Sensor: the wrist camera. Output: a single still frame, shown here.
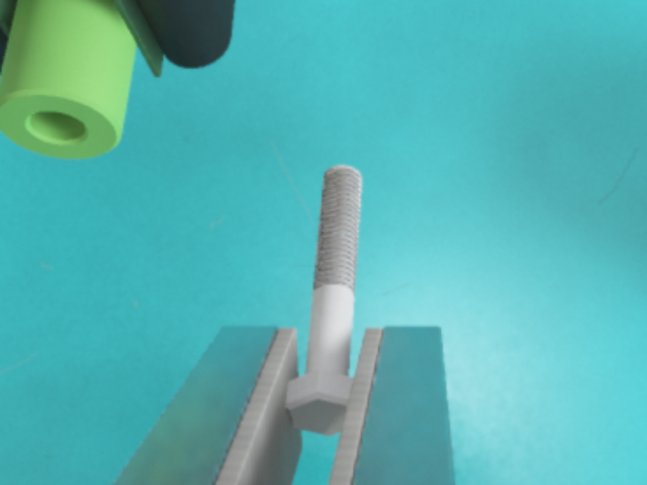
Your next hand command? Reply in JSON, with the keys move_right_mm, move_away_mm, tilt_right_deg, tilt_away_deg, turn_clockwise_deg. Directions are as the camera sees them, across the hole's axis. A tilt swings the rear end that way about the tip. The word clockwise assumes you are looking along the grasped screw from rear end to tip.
{"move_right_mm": -27.7, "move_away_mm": -0.9, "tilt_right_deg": 2, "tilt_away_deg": 11, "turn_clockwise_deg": 0}
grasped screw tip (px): (342, 177)
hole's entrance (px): (57, 128)
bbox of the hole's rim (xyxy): [28, 113, 84, 143]
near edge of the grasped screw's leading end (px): (346, 164)
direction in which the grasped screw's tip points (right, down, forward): [-0.02, -0.78, 0.63]
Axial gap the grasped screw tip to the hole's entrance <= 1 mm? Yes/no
yes
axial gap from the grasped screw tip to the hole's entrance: 0.5 mm
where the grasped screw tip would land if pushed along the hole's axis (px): (342, 173)
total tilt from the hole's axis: 11°
